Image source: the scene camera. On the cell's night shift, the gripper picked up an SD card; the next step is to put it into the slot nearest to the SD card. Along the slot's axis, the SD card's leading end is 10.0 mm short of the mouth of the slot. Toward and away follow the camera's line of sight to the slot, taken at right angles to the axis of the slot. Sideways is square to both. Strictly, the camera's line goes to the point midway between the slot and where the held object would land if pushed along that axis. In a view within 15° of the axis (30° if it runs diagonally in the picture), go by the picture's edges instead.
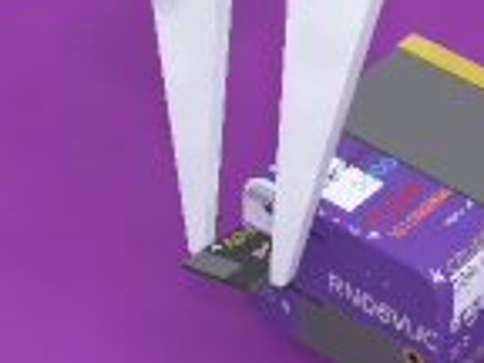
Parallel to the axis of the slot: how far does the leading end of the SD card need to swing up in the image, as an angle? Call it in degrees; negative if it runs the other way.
+3
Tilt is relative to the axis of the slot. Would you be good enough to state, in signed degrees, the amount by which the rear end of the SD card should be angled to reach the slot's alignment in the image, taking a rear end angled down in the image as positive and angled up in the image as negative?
+3°
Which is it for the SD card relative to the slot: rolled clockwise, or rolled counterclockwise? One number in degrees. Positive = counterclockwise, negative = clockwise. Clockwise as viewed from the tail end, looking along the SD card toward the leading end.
+6
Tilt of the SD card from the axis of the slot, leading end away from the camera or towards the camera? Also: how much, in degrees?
16° away
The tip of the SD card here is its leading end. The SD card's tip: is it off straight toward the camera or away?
Away, by 16°.
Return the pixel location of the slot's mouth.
(293, 223)
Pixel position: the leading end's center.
(272, 239)
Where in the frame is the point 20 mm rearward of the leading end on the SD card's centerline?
(236, 263)
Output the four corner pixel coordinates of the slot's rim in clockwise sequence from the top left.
(263, 202), (324, 237), (324, 244), (263, 209)
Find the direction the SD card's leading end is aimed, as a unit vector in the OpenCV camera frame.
[0.51, -0.33, 0.79]
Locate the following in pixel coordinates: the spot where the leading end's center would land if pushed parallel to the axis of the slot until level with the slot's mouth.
(292, 223)
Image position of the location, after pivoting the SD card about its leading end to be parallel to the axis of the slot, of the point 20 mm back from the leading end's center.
(229, 273)
